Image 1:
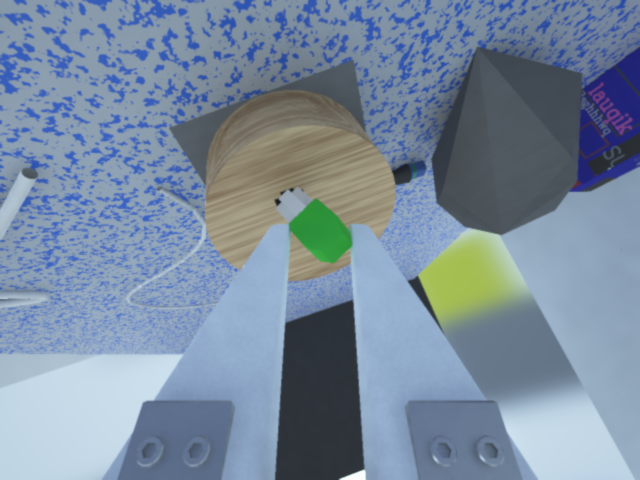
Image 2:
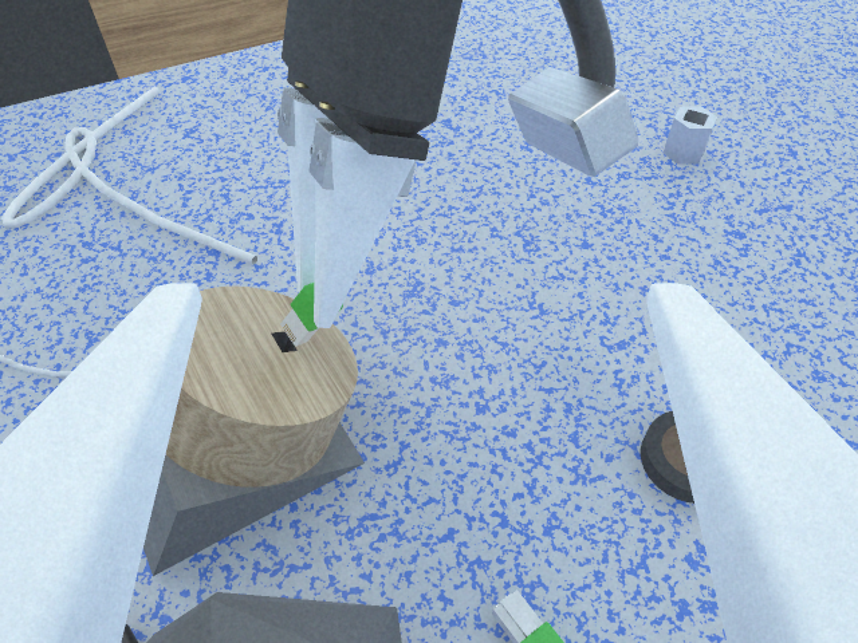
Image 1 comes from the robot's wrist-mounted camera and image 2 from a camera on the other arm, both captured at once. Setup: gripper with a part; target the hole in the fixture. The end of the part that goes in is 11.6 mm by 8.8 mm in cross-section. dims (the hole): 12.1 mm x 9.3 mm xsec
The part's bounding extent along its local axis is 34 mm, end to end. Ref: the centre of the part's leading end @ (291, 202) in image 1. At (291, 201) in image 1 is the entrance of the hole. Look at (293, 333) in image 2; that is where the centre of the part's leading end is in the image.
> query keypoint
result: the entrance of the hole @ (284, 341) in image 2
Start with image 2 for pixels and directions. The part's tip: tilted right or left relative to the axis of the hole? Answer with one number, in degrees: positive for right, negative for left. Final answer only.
-12

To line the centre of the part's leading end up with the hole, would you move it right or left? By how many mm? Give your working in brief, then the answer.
Tip at (293, 333), hole at (284, 341)
Gap along the axis ≈ 4.7 mm
Pushed straight in, it lands at (290, 341)
Its miss has a component of 5.9 px right
Scale that way ≈ 2.43 px/mm
Offset = 5.9 / 2.43 = 2.4 mm
Answer: left, 2.4 mm

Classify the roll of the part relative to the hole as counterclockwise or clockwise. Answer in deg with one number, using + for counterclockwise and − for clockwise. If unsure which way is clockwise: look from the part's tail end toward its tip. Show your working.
Across its tip, its midline runs from (285, 322) to (301, 344)
Matched to the hole, that would run from (289, 321) to (297, 345)
So it's rolled about 17° counterclockwise
Answer: 17

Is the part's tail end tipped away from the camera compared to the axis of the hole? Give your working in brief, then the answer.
Tip at (293, 333)
10 mm back along its center line: (303, 320)
If it were straight, that would be at (300, 315)
The difference has a component of 3.2 px towards the camera
At about 1.49 px/mm, that's 3.2 / 1.49 = 2.1 mm
Its tail end leans asin(2.1 / 10) = 12° that way, so its tip points away from the camera
Answer: no

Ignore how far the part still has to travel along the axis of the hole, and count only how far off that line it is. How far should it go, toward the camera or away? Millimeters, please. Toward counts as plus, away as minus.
+1.6 mm

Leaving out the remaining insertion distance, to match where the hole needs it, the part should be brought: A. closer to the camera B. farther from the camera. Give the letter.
A
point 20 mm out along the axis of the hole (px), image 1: (300, 233)
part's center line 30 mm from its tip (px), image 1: (331, 241)
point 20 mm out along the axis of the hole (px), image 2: (297, 305)
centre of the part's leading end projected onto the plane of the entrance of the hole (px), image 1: (289, 195)

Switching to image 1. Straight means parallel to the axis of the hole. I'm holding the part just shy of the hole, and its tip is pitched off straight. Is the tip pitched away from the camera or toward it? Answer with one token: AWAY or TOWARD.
AWAY
